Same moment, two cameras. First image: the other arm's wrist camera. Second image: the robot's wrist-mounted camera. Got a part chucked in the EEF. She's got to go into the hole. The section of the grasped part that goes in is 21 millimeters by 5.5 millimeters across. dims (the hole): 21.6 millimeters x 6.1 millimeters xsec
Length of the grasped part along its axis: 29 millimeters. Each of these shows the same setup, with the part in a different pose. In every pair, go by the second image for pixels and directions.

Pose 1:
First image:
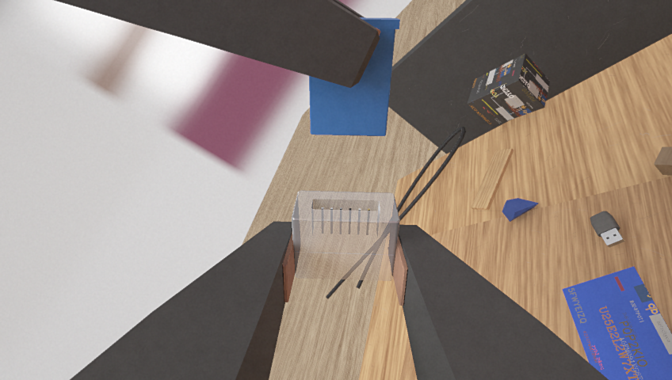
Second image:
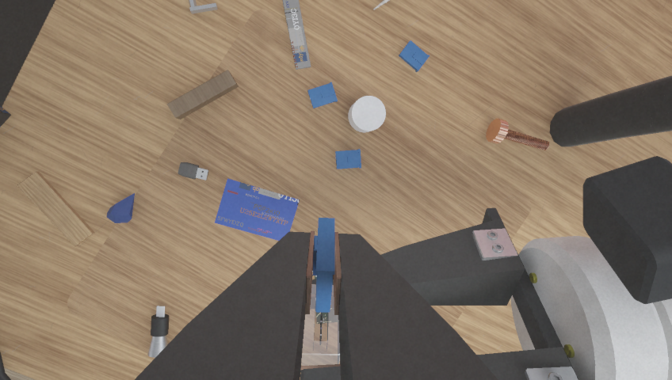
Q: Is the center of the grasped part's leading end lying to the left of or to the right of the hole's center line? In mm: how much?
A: 0.0 mm

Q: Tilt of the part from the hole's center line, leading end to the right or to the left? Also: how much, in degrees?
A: 0°

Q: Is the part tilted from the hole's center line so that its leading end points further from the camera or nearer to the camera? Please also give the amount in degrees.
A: 0°

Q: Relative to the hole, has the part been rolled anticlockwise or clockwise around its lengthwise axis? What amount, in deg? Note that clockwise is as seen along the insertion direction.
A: 0°

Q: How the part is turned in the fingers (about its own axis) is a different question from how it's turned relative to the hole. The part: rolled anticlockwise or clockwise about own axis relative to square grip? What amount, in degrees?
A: 0°
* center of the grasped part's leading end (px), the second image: (323, 287)
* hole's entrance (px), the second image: (321, 316)
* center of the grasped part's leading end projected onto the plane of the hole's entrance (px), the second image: (321, 316)
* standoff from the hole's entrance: 24.5 mm

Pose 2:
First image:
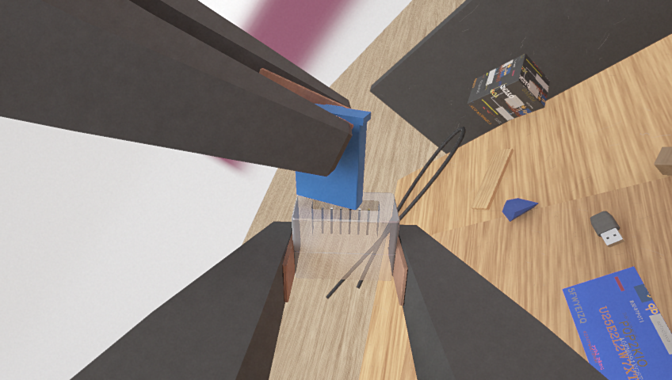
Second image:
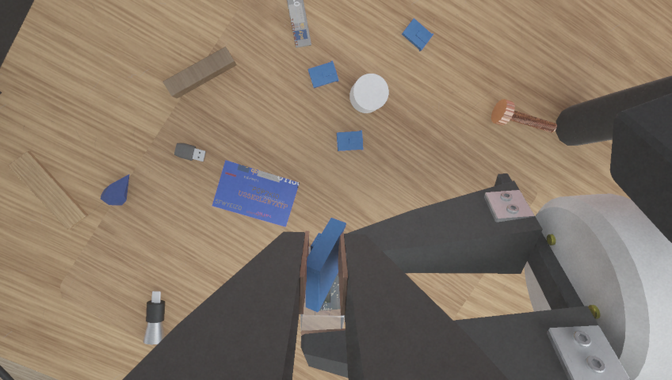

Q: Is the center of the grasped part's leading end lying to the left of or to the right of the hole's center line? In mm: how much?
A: 0.0 mm

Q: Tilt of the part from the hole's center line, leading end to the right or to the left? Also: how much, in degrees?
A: 0°

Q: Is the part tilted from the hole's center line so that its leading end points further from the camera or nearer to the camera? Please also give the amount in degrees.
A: 0°

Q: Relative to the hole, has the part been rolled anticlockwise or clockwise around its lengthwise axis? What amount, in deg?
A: 23° clockwise

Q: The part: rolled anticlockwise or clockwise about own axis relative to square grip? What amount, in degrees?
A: 23° clockwise
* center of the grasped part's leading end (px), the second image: (323, 287)
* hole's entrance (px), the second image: (323, 278)
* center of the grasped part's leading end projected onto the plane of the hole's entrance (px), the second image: (322, 290)
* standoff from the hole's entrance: 2.0 mm

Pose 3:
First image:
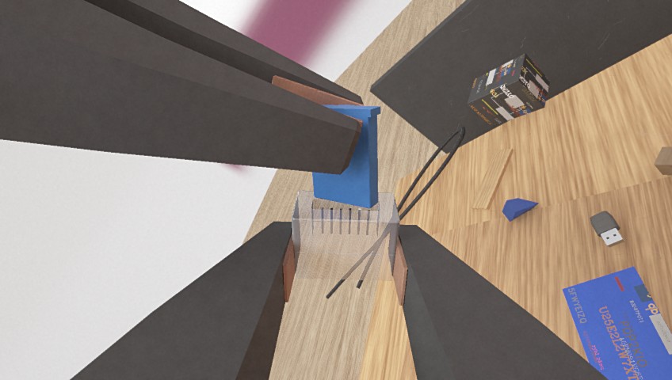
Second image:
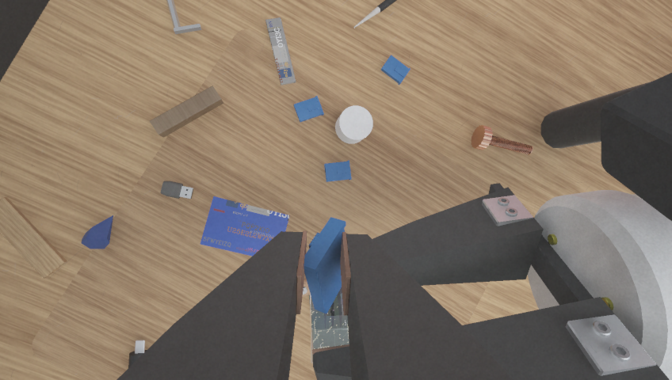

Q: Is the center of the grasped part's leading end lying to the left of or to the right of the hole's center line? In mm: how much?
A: 0.1 mm right

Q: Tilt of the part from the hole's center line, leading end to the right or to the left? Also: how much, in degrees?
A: 9° right

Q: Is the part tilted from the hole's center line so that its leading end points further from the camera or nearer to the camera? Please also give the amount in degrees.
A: 5° further

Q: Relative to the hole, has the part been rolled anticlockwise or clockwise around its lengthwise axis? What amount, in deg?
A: 31° clockwise

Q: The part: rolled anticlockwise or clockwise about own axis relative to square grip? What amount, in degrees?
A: 27° clockwise
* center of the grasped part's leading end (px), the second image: (332, 289)
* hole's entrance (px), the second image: (332, 291)
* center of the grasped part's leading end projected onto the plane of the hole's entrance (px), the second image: (332, 292)
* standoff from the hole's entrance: 1.8 mm

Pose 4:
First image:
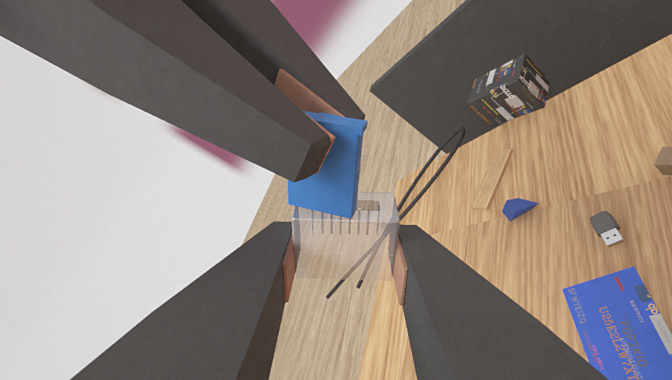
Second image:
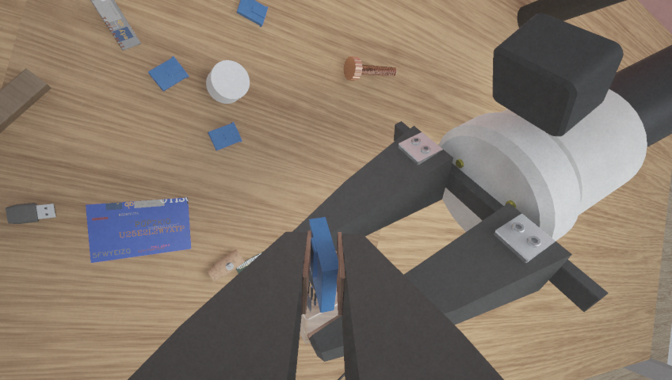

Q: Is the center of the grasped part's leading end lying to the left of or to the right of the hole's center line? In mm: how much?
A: 6.0 mm right

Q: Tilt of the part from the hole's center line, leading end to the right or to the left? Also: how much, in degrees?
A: 0°

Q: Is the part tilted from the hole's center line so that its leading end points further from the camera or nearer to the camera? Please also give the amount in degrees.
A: 2° nearer

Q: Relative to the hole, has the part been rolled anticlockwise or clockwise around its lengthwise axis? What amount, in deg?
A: 16° clockwise

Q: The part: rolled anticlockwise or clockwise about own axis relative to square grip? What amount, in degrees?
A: 14° anticlockwise
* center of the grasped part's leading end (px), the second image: (321, 287)
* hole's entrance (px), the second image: (306, 276)
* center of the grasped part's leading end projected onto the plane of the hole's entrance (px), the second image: (321, 288)
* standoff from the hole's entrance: 0.5 mm
